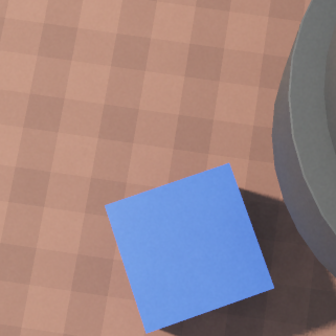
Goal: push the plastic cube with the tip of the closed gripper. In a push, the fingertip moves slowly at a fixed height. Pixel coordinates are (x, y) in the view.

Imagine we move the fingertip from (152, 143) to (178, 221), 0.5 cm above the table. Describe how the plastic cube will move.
It slides along with almost no turn.
